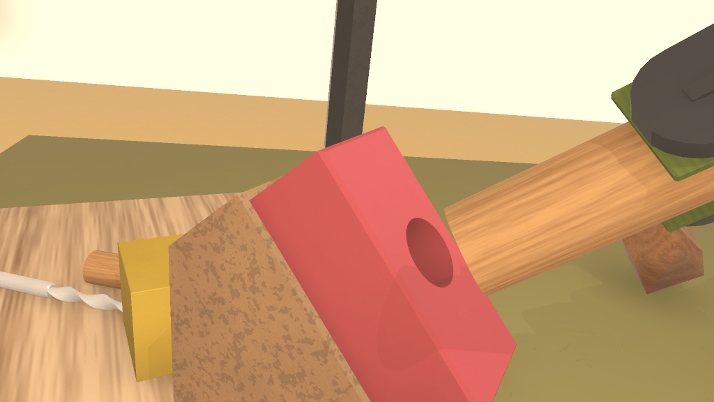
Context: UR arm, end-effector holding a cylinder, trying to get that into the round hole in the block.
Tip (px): (465, 251)
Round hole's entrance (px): (430, 251)
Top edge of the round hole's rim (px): (414, 218)
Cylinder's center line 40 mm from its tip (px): (648, 169)
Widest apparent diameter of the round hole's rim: 76 px
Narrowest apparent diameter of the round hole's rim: 37 px
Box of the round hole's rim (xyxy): [406, 217, 453, 287]
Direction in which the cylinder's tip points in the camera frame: [-0.87, 0.43, 0.22]
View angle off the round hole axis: 61°
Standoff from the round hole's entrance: 24 mm
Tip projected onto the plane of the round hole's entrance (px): (384, 288)
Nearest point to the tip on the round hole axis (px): (501, 217)
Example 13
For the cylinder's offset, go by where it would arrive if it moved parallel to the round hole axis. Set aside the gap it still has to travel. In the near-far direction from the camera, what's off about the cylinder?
It's too near the camera.
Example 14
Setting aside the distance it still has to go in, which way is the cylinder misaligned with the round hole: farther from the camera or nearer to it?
Nearer
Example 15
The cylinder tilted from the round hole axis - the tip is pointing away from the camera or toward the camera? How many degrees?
Toward, 21°
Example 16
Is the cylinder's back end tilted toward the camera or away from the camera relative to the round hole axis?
Away
